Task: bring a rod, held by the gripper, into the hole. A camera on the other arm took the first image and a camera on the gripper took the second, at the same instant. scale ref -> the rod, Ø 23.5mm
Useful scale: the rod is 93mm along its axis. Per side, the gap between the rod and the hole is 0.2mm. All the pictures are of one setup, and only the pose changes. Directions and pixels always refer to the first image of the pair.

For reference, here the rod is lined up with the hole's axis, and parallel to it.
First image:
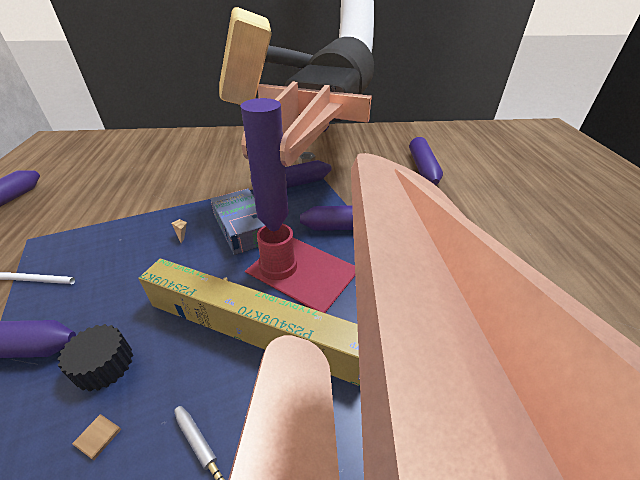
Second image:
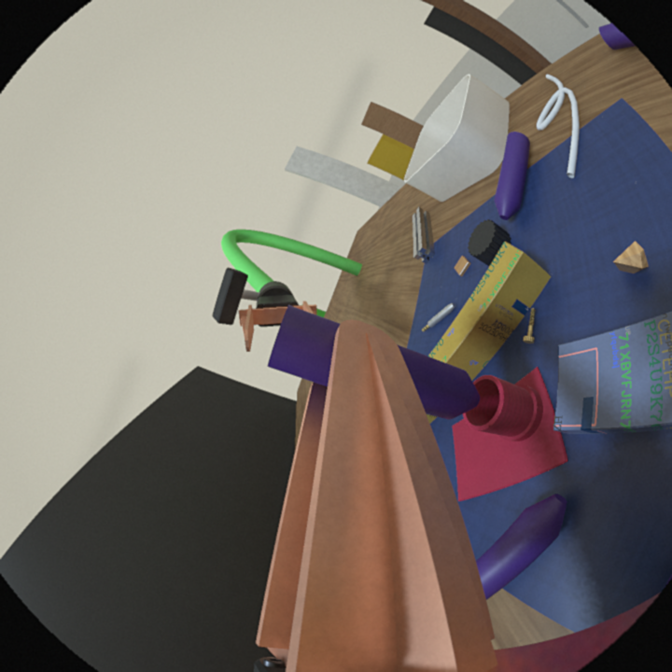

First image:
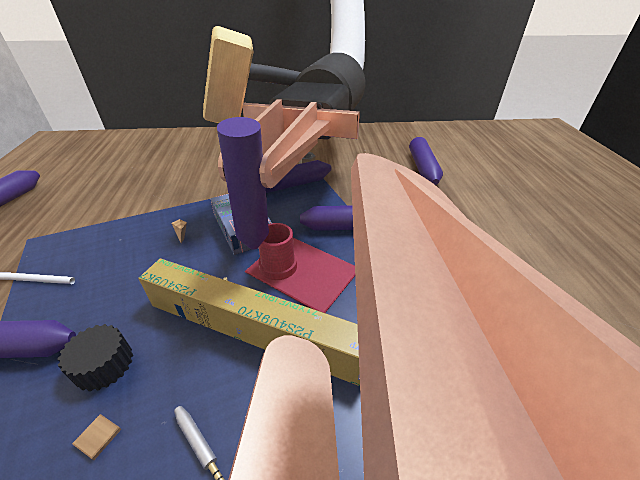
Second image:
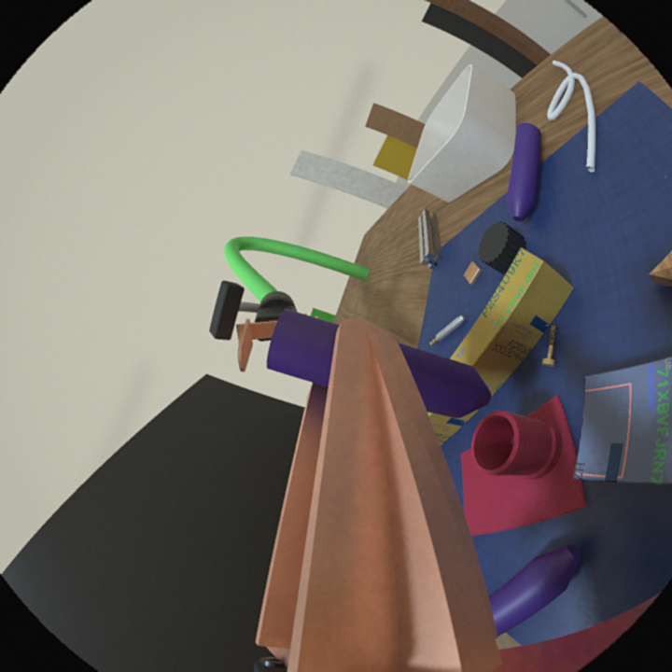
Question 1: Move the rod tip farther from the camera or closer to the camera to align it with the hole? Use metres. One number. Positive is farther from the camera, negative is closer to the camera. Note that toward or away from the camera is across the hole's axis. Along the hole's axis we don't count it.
0.013
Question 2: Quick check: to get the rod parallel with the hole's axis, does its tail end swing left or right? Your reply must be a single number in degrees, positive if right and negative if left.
-2
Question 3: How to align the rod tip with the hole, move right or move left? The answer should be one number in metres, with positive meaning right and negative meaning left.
0.017
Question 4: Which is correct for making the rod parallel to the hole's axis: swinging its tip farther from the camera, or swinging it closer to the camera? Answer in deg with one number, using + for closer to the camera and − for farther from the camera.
4
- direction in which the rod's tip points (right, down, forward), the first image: [-0.05, 0.71, 0.70]

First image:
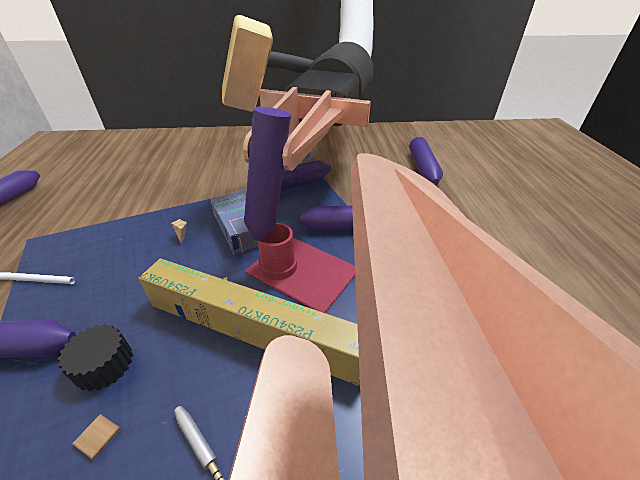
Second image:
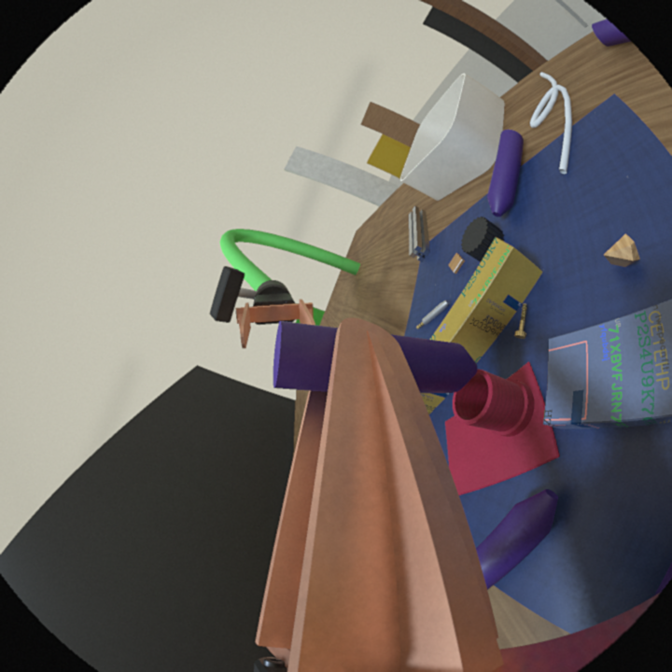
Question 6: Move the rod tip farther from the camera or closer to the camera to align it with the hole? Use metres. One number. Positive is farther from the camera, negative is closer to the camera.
0.005
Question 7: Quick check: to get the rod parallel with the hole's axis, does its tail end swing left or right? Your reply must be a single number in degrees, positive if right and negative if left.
-12
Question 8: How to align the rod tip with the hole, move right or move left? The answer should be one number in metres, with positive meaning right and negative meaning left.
0.013
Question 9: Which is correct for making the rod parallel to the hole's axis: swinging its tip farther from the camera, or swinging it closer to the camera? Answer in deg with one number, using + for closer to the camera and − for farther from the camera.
-7
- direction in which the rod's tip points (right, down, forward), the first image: [-0.19, 0.84, 0.51]

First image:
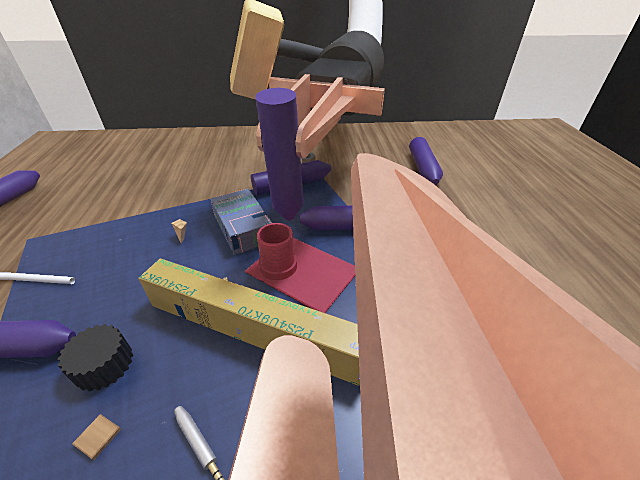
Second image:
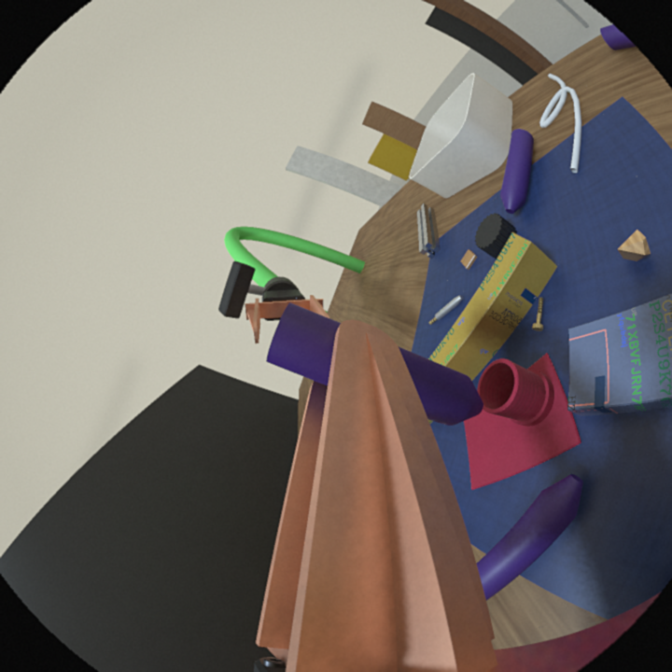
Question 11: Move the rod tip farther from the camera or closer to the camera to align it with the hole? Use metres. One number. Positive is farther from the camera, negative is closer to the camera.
-0.004
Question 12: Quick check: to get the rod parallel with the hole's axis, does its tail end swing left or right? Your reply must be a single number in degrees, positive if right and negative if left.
2
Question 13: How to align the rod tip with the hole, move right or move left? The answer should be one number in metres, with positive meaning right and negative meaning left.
-0.012
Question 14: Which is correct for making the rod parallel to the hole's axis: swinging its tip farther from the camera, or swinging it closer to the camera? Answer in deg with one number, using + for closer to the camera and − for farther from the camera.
4
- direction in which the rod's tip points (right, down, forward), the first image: [0.02, 0.70, 0.71]
